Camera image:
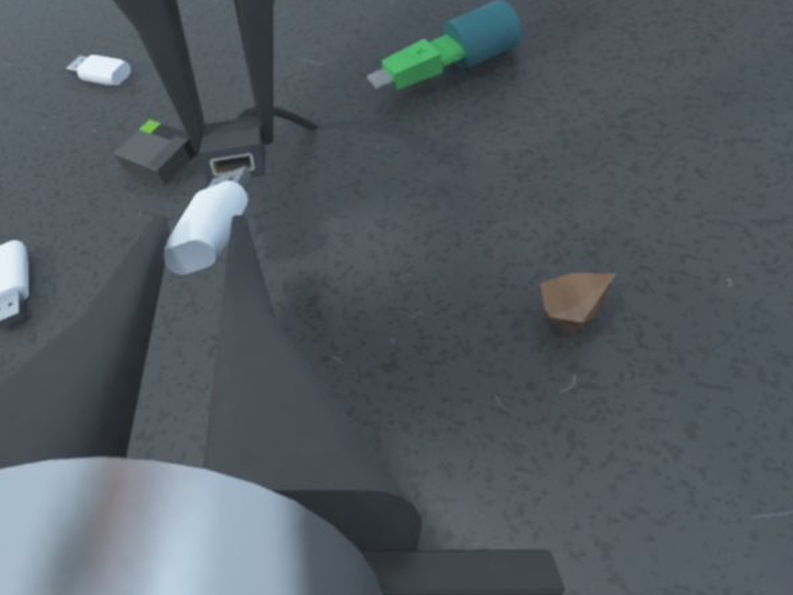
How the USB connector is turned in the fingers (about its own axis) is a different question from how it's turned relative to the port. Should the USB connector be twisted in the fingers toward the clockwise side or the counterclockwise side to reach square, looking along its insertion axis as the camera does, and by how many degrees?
the clockwise side, 30 degrees

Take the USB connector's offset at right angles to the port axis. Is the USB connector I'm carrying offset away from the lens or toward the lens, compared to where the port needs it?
It's offset toward the lens.

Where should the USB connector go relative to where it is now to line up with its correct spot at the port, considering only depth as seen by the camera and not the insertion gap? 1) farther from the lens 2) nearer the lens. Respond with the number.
1

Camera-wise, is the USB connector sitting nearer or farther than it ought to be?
nearer

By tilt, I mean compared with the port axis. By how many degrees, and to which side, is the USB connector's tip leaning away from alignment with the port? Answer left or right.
13 degrees, right

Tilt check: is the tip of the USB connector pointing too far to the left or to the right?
right

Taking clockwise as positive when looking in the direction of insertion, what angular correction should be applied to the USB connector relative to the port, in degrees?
20°

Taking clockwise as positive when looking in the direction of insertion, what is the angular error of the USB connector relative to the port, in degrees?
-20°

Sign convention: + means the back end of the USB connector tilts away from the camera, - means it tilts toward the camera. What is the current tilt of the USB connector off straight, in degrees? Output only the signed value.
+4

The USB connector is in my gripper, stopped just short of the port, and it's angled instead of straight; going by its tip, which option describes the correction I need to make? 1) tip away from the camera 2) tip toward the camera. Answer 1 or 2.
1
